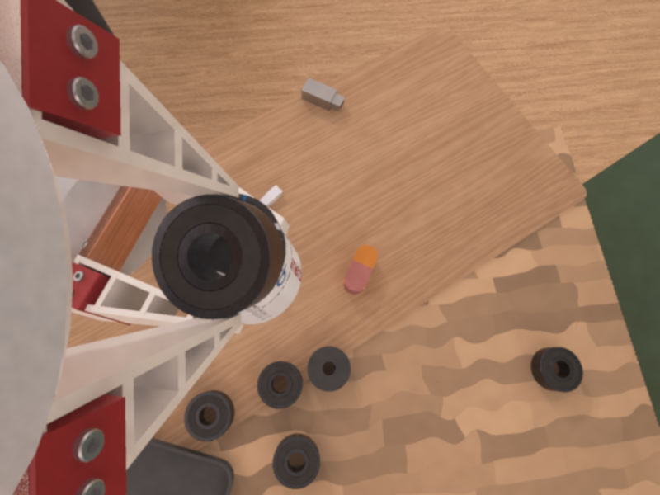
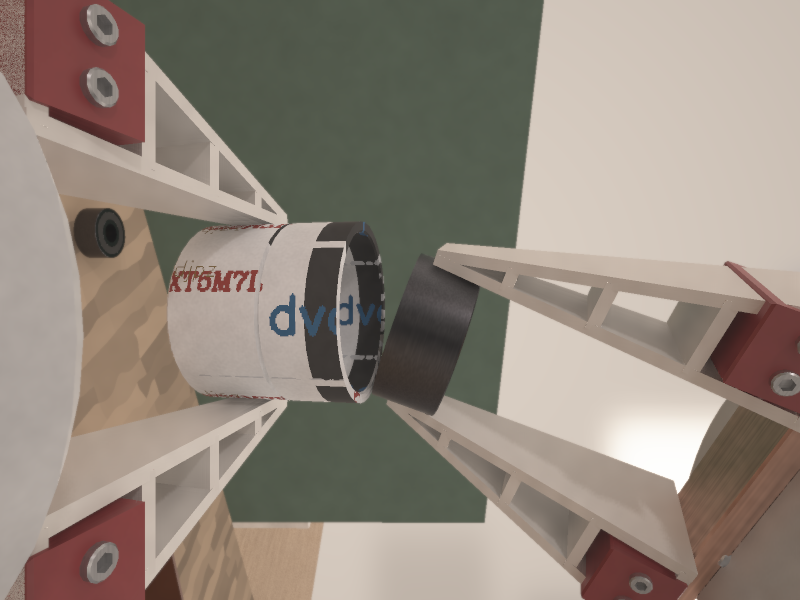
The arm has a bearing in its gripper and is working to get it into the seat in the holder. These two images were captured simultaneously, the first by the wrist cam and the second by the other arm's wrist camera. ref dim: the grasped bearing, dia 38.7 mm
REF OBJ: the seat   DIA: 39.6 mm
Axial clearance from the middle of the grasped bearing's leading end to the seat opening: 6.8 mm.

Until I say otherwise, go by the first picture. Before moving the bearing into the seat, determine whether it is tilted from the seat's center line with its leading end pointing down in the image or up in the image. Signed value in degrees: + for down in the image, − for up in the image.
-20.2

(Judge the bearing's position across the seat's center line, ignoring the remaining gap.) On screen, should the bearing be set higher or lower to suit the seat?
higher

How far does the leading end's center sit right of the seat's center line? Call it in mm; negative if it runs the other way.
5.6

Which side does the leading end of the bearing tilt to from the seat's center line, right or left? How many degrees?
right, 1.1 degrees

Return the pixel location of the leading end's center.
(229, 255)

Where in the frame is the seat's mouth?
(222, 247)

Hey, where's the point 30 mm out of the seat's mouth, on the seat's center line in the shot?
(185, 213)

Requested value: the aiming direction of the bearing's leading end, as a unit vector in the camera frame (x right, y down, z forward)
[0.13, -0.01, 0.99]

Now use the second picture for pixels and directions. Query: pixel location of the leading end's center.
(397, 323)

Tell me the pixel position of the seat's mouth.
(365, 311)

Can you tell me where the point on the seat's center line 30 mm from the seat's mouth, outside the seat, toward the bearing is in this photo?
(487, 312)

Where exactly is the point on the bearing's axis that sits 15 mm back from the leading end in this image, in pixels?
(452, 342)

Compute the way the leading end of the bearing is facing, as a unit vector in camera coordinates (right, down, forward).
[-0.94, -0.33, 0.07]

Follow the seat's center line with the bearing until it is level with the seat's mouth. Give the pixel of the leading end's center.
(372, 323)

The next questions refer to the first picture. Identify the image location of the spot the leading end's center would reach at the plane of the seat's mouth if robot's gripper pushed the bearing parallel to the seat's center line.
(236, 261)

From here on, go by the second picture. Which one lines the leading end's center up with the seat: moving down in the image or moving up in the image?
up
